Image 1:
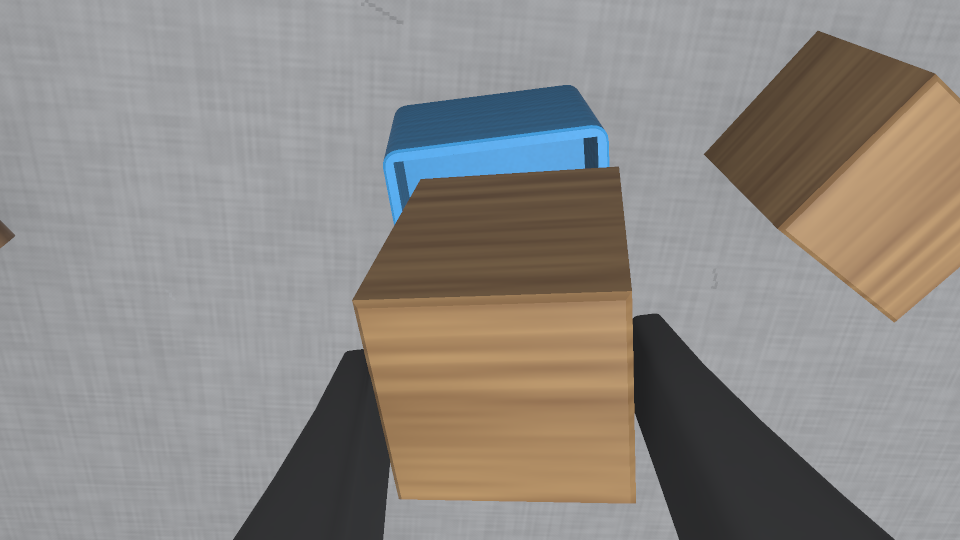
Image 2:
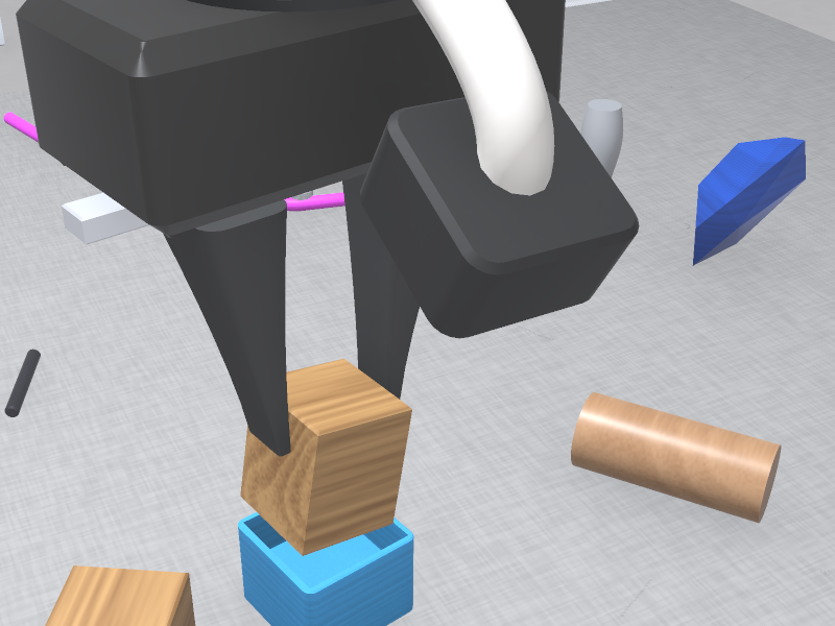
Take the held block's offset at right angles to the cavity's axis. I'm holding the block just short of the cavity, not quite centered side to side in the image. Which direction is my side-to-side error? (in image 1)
Rightward.
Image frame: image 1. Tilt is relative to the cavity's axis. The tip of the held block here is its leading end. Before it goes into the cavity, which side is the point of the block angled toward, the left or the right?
It's angled toward the right.
